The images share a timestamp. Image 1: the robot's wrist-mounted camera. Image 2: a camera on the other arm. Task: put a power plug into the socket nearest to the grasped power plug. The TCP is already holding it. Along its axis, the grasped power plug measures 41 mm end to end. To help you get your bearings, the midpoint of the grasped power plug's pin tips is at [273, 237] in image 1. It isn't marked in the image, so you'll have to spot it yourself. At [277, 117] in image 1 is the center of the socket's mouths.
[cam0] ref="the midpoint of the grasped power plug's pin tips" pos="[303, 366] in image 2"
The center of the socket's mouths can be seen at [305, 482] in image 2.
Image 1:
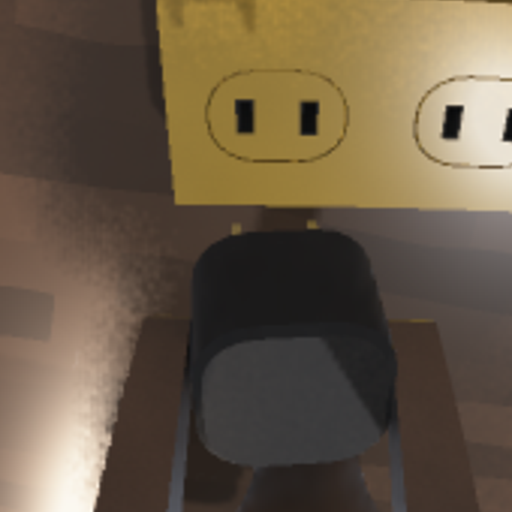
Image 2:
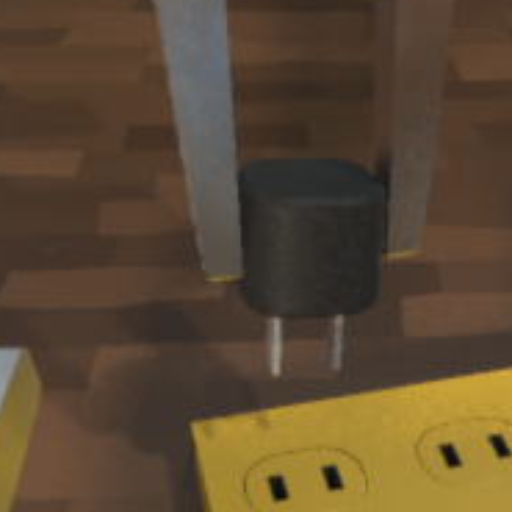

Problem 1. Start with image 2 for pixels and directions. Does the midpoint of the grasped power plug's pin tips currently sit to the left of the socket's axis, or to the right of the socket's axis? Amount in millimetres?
0 mm

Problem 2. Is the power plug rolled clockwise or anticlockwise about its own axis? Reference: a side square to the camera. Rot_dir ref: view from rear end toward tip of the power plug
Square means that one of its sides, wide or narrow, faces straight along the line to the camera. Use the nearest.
anticlockwise

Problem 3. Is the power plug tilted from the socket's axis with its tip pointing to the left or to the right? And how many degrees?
3.8° left

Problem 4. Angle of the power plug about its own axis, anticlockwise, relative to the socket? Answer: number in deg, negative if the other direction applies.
-0.1

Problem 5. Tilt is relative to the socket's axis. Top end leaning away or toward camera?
away

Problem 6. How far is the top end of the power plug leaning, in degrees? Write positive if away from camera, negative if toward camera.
+10.0°

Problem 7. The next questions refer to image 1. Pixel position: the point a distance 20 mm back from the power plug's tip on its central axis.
[283, 309]

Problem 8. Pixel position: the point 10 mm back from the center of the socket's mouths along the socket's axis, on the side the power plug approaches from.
[275, 147]

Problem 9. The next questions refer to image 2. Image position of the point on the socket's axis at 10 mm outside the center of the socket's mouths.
[304, 450]

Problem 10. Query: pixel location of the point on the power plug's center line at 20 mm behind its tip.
[306, 278]

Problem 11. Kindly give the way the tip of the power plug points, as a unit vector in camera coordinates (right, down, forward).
[-0.09, 0.88, 0.46]

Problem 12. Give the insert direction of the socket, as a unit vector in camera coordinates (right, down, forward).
[-0.04, 0.79, 0.62]

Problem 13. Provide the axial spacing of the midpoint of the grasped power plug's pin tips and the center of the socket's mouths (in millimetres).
34

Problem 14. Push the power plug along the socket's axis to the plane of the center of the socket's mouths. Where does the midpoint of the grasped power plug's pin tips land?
[307, 485]

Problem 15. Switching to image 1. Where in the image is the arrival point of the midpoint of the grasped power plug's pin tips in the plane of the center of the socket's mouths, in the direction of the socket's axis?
[278, 121]

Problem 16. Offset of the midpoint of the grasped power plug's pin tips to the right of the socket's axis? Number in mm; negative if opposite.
0
